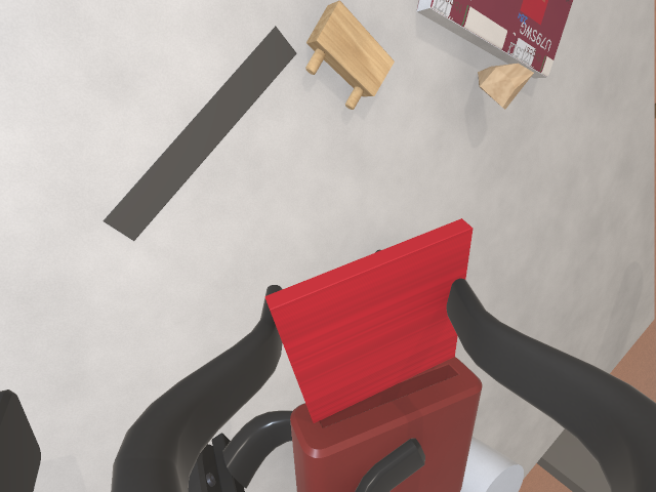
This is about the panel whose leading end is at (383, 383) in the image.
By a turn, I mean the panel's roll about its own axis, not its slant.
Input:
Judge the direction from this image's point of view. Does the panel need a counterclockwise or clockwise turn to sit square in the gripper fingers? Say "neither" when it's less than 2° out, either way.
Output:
Clockwise
